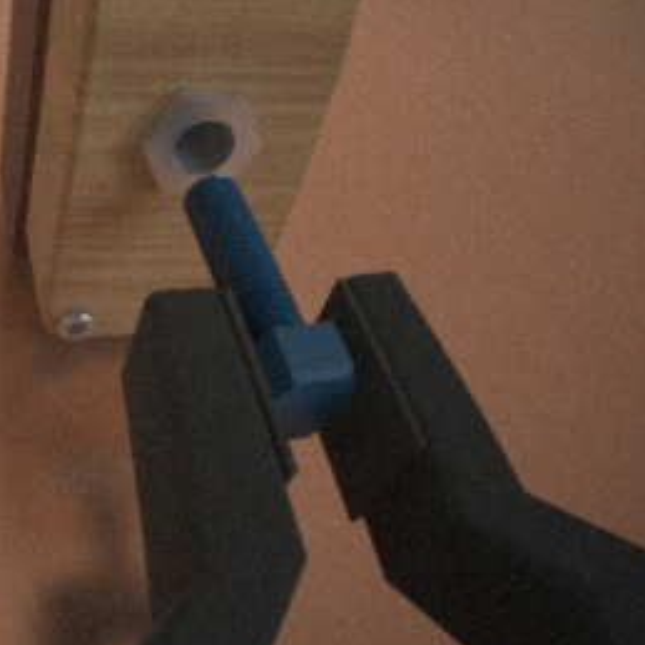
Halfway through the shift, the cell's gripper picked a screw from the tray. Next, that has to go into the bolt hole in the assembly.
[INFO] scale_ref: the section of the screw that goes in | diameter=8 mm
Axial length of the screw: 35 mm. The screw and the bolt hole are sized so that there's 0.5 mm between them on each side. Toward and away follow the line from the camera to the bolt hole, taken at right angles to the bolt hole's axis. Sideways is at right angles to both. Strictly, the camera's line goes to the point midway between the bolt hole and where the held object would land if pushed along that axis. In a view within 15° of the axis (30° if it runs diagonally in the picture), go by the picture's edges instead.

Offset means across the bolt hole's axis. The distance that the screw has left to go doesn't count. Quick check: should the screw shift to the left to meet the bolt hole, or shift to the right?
It should shift to the right.
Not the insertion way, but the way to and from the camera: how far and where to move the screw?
4.0 mm closer to the camera
